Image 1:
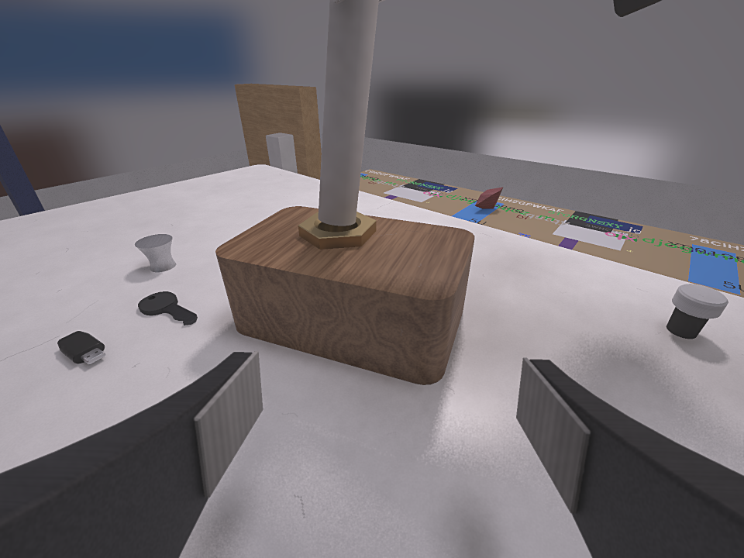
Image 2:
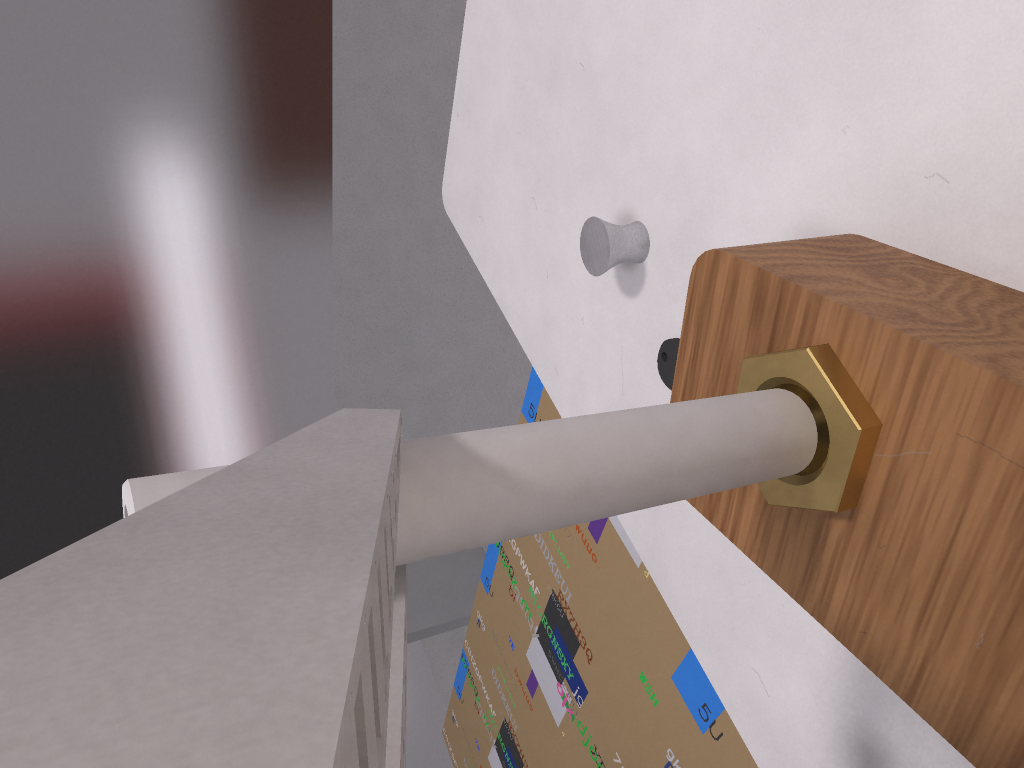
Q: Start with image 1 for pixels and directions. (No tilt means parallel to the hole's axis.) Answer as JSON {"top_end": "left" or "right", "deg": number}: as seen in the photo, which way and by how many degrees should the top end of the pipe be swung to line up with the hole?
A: {"top_end": "left", "deg": 8}
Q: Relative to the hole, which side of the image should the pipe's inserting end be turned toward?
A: Right
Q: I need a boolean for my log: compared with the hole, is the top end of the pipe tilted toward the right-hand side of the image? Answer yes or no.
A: yes
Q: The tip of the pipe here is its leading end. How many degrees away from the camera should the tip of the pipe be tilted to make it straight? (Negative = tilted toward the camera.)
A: 4°
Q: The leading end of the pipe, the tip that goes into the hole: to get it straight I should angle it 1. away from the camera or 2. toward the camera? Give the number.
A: 1
